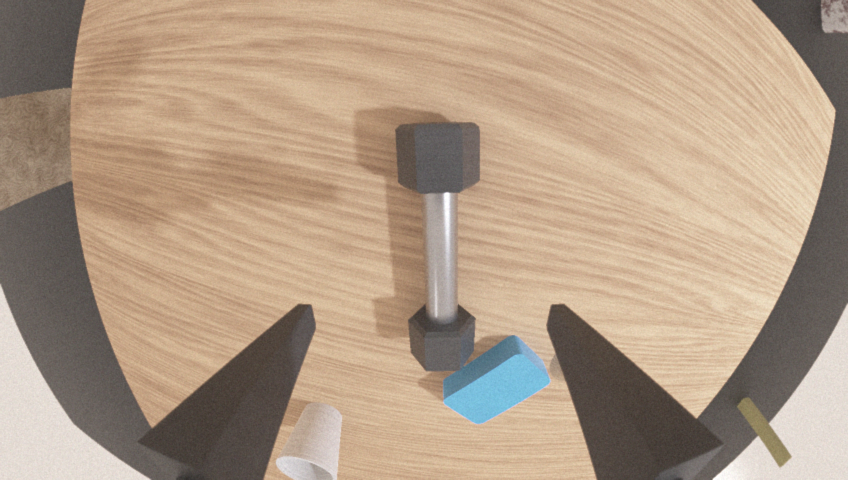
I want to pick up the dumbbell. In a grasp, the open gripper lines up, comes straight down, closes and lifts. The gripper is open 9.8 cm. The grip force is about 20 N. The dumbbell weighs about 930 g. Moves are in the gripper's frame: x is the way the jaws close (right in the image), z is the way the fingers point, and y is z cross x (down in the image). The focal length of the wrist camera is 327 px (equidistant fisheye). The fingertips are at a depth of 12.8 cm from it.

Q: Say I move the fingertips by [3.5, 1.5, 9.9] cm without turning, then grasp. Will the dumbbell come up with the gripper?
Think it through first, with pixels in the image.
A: Open fingertips: [411, 251] and [547, 251]
Their height above the table: 2.1 cm
Way in: clear.
The fingers overlap it by 1.3 cm from their tips.
Width at the pads: 2.3 cm
Once gripped, the pads press on it head-on.
Weight: about 930 g
Center of mass: [440, 256], 0.3 cm horizontally from the middle of where it's gripped
The pads can hold that.
Answer: Yes
